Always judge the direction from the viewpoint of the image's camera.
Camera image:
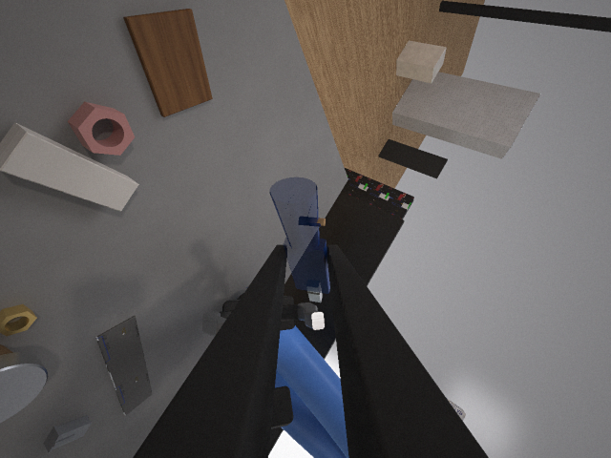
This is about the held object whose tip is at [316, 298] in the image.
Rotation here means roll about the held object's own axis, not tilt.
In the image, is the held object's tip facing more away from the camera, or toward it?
Away
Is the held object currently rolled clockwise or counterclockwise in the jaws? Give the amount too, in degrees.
14 deg clockwise
